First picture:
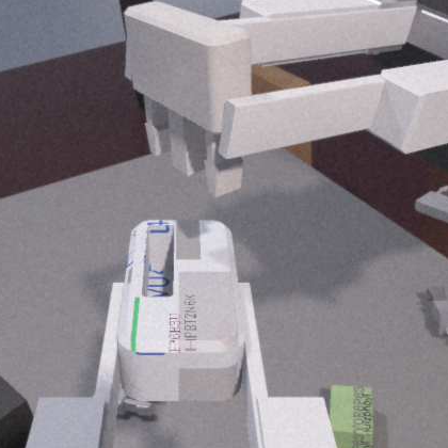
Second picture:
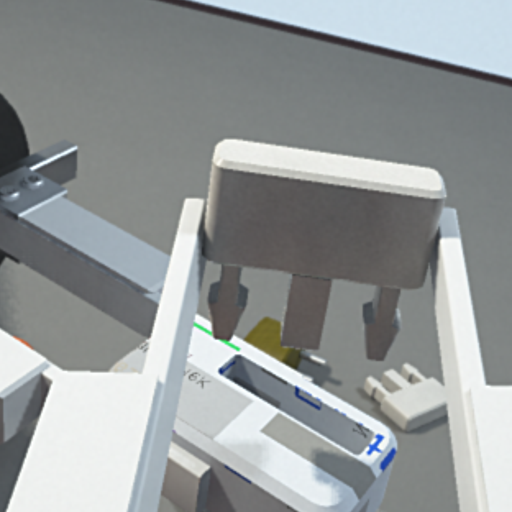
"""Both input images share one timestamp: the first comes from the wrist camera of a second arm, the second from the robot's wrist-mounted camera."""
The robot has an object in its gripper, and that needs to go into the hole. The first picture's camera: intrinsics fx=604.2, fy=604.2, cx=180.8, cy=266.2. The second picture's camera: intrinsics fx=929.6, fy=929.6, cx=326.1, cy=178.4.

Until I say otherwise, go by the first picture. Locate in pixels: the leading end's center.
[192, 168]
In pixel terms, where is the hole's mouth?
[159, 257]
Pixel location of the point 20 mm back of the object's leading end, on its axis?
[187, 89]
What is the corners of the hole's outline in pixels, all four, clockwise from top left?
[147, 224], [174, 224], [173, 296], [141, 296]
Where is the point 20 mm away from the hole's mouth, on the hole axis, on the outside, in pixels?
[157, 190]
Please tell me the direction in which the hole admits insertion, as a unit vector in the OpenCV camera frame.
[0.00, 0.83, 0.55]
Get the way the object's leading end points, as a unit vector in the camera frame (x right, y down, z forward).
[0.08, 0.80, 0.59]
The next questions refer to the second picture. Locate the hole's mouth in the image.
[294, 402]
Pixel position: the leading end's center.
[299, 338]
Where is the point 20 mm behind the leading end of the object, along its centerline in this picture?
[316, 245]
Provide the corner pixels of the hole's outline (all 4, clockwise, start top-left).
[215, 371], [237, 352], [378, 434], [358, 457]
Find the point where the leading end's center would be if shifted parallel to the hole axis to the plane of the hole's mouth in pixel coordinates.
[281, 433]
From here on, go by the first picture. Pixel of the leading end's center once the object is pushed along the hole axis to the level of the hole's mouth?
[191, 252]
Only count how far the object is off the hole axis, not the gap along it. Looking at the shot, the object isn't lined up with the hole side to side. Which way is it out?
Right
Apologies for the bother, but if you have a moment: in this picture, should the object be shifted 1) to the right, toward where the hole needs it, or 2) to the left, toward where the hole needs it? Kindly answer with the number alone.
2
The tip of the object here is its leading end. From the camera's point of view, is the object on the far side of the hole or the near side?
The far side
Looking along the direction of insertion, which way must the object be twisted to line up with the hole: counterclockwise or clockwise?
clockwise
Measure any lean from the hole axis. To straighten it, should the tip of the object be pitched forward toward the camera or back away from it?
The tip should be pitched forward toward the camera.
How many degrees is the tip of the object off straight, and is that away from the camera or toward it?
2°, away from the camera
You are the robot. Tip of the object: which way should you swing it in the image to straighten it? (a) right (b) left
b
